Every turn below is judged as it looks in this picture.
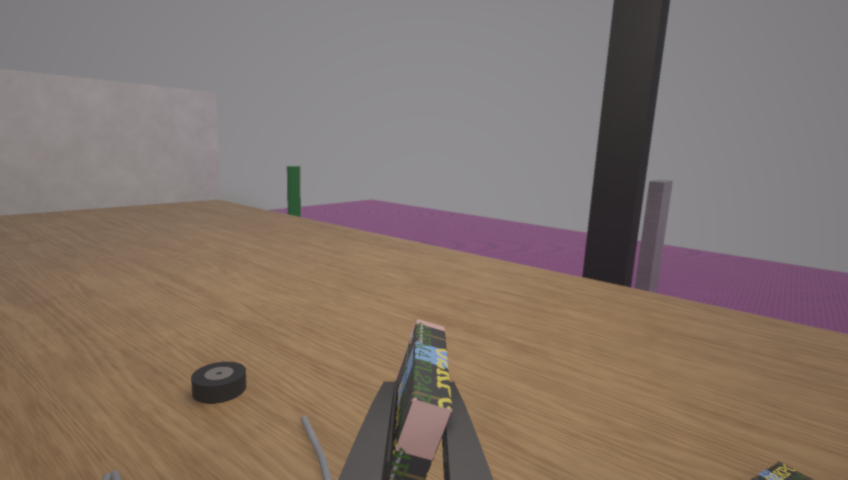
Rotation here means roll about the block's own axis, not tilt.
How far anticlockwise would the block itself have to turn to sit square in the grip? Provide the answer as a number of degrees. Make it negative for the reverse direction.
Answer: 18
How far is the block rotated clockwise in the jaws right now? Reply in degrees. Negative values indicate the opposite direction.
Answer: 18
